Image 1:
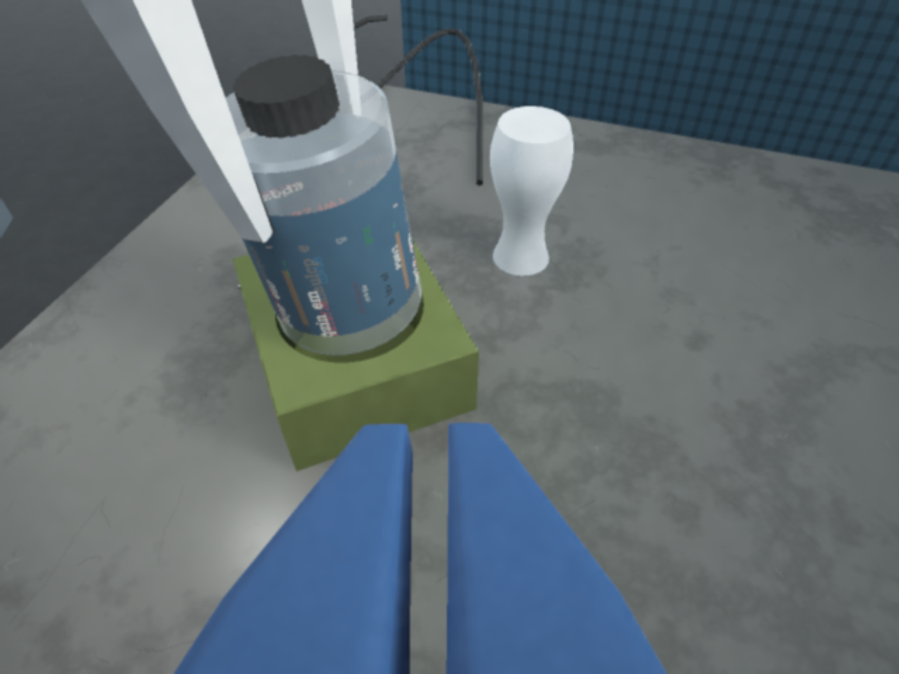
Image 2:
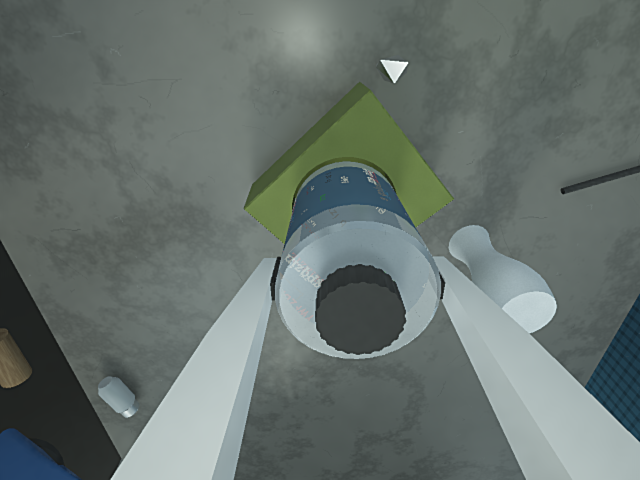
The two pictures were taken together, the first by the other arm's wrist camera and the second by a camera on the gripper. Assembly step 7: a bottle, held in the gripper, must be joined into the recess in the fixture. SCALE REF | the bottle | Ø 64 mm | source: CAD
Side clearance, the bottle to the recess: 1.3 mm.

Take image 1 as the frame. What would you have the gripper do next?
Tilt the bottle's tail end 5° right, pivoting on its leading end. Then slide it straight in.
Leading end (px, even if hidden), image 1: (351, 302)
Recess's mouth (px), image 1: (350, 306)
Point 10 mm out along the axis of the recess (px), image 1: (347, 290)
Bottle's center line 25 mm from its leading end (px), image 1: (338, 260)
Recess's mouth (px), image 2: (344, 208)
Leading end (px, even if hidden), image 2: (345, 211)
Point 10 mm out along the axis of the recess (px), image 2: (346, 215)
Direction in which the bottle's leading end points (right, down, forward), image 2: [0.01, -0.44, 0.90]
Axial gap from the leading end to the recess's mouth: 2.9 mm
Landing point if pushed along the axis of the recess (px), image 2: (344, 209)
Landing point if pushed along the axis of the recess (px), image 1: (351, 306)
